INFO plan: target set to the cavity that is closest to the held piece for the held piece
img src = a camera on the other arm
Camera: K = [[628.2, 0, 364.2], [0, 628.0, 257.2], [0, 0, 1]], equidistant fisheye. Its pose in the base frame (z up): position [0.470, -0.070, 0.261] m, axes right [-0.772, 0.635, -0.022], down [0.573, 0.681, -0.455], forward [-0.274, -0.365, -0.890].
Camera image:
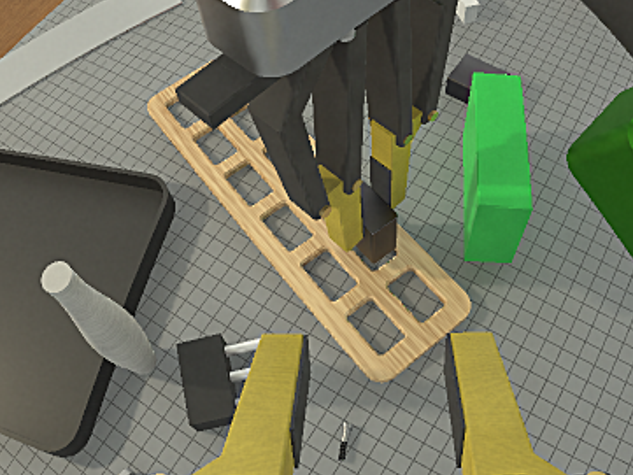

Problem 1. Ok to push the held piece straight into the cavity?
Yes. It's lined up and straight, so slide it straight in.
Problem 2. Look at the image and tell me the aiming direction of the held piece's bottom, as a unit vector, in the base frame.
[0.00, 0.00, -1.00]
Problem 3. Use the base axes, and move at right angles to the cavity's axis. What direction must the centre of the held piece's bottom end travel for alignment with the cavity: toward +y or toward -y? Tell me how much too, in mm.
0.0 mm
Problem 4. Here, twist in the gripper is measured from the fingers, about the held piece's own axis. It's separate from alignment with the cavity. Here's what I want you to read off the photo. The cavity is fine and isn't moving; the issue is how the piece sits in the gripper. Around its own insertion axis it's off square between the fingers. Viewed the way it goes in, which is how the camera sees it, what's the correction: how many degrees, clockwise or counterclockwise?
7.6 degrees counterclockwise
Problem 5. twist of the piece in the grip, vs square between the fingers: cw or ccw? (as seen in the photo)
cw
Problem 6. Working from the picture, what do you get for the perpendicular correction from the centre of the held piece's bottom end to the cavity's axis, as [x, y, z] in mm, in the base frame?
[-0.1, 0.0, 0.0]
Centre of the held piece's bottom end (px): (368, 238)
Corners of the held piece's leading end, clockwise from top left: (340, 229), (364, 212), (397, 246), (373, 265)
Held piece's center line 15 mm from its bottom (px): (368, 221)
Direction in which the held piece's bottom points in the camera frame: [0.02, 0.46, 0.89]
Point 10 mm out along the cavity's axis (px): (368, 233)
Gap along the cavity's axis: 5.5 mm
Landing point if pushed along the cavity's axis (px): (369, 243)
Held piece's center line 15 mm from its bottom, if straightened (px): (368, 221)
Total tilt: 0.1 deg
